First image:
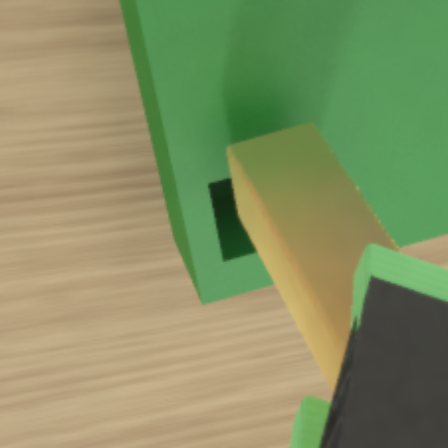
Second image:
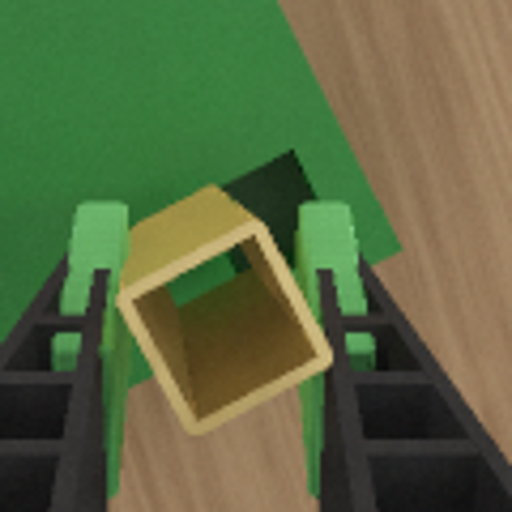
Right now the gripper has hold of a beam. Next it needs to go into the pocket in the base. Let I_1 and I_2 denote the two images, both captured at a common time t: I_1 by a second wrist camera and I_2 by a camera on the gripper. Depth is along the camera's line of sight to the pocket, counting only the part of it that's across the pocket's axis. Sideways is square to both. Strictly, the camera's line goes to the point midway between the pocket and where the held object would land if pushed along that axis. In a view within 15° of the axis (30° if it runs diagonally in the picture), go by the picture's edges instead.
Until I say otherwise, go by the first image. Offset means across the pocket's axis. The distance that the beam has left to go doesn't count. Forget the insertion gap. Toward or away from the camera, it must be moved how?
Away from the camera

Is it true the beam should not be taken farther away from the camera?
No

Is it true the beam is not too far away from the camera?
Yes

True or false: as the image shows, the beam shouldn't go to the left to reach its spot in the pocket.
False

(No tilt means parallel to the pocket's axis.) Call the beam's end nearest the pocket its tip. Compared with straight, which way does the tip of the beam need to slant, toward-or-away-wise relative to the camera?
Away from the camera

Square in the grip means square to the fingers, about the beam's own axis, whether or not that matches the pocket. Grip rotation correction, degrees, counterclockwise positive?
-28.0°
